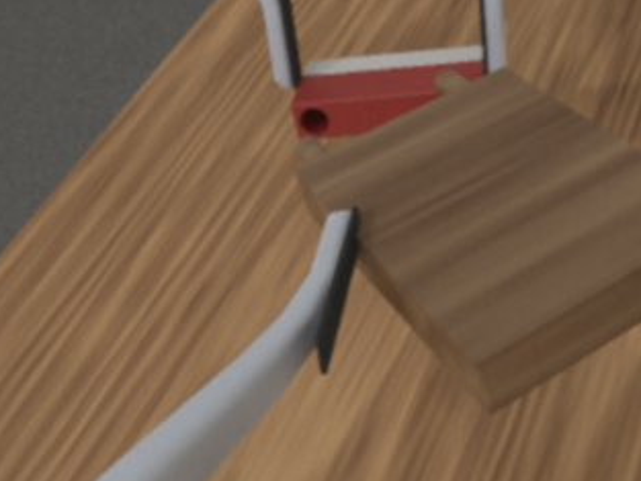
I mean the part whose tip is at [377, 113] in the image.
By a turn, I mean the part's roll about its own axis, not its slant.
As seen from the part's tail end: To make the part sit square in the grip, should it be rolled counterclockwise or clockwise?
clockwise
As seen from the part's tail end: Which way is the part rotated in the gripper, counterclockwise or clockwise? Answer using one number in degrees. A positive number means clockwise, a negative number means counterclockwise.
-12
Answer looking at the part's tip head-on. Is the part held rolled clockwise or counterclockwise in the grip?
clockwise
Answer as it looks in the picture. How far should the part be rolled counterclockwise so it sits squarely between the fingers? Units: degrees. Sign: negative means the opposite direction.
-12
